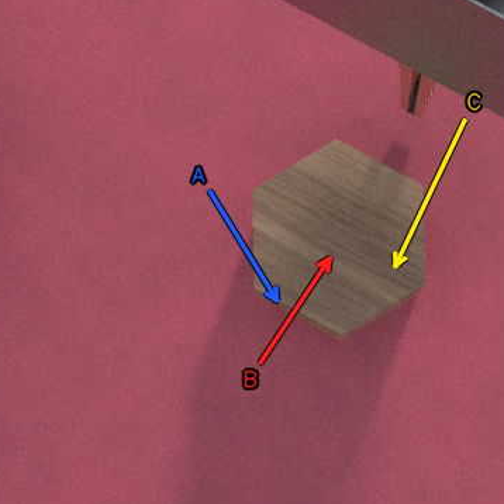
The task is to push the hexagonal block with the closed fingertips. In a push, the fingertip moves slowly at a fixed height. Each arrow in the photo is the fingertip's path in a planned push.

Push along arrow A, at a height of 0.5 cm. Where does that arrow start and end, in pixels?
From [209, 191] to [276, 300]

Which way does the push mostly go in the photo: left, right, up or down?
down

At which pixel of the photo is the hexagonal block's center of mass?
[338, 244]

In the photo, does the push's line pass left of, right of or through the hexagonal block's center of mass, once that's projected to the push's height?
Left of it

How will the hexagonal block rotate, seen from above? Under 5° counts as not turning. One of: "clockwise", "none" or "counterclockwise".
counterclockwise
